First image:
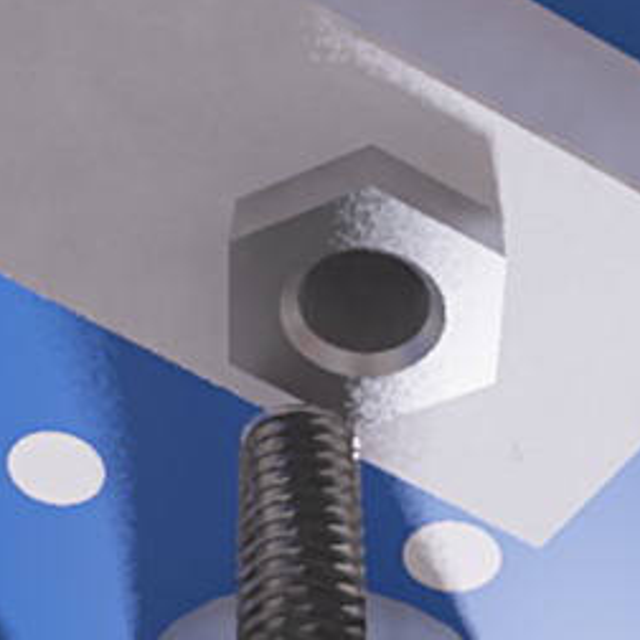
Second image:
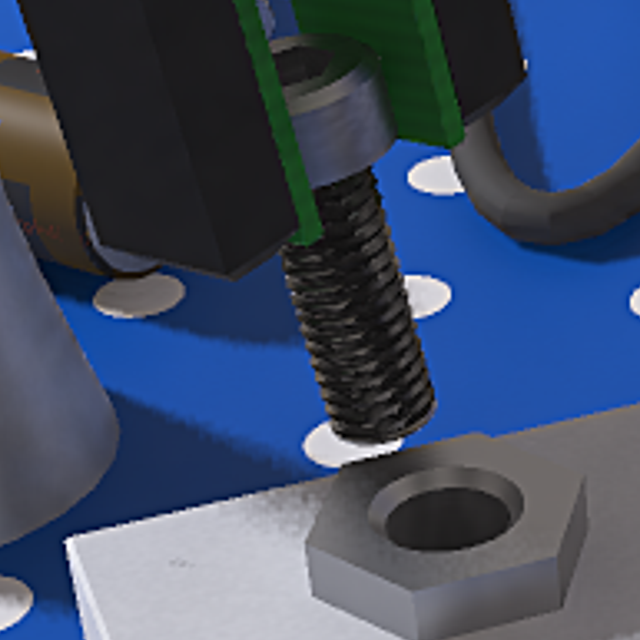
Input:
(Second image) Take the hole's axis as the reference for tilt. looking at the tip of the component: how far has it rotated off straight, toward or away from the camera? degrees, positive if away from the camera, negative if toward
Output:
-2°
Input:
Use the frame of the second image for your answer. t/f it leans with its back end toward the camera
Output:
false
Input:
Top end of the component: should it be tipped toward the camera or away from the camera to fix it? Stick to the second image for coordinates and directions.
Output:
toward
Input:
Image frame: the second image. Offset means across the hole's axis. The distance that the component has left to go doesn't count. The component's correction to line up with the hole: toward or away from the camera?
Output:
Toward
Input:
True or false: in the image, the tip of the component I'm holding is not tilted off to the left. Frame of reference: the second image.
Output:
True
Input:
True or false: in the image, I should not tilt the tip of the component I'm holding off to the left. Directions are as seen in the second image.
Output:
False
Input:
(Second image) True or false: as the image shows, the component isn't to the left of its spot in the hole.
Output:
False
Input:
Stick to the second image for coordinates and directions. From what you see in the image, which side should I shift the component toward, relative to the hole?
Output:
The right
